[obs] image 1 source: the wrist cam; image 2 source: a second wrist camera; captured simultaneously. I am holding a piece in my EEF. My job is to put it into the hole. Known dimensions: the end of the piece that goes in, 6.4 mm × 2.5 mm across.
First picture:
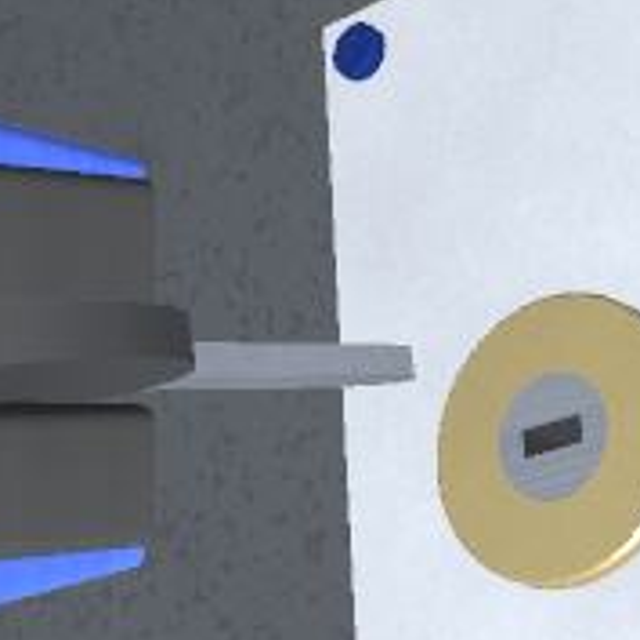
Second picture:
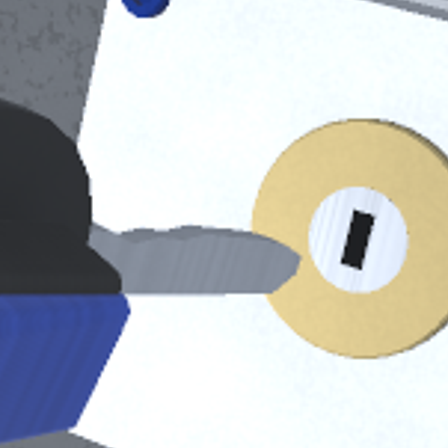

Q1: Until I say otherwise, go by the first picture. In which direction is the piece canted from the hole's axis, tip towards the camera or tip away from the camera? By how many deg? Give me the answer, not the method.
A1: away, 6°
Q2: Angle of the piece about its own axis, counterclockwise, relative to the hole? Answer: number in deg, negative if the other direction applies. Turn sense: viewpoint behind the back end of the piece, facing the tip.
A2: -5
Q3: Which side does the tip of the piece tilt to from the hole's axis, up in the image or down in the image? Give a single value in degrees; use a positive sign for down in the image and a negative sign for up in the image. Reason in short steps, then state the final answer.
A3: Tip at (404,366)
30 mm back along its center line: (159,367)
If it were straight, that would be at (156,273)
The difference has a component of 86.8 px down in the image
At about 13.45 px/mm, that's 86.8 / 13.45 = 6.5 mm
Its back end leans asin(6.5 / 30) = 13° that way, so its tip points up in the image
Final answer: -13
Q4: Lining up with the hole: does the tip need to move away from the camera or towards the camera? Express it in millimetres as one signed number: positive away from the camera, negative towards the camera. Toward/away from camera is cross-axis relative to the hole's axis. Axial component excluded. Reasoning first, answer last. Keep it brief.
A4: The first picture: tip at (404,366), hole at (552,436)
The second picture: tip at (289,260), hole at (357,239)
Let g be the gap along the axis, d the offset away from the first picture's camera, and s the offset downward in the first picture
s ≈ -1.2 mm
In the first picture it looks 13.9 mm out along the axis: 0.6 g + 0.8 d = 13.9
In the second picture it looks 7.3 mm out along the axis: 0.38 g - 0.79 d + 0.49 s = 7.3
Solving: g = 22.2 mm, d = 0.7 mm
Final answer: -0.7
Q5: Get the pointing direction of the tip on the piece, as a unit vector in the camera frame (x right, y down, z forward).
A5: [0.63, 0.00, 0.78]
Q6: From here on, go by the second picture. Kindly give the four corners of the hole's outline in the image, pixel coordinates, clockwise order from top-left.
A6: (353,209), (375,215), (361,270), (340,263)
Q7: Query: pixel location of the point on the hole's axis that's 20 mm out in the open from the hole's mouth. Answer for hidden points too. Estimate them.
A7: (287,254)
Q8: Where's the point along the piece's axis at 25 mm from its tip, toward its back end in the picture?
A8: (127,258)
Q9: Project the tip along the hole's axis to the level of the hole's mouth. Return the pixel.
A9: (368,243)
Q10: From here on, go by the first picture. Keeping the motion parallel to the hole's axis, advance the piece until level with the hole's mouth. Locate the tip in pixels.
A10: (551,421)
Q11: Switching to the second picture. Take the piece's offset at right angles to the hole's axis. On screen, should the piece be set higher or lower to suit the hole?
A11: higher
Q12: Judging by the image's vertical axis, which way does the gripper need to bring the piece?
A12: Up
